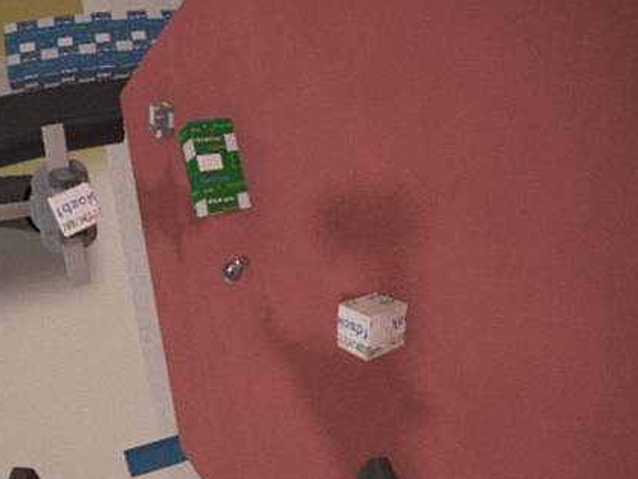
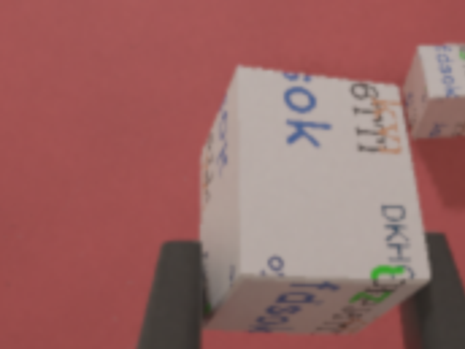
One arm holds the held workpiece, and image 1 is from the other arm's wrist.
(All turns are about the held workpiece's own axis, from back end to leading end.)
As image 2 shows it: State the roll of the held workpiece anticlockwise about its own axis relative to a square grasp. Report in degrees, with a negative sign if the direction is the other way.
-13

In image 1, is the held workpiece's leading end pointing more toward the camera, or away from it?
toward
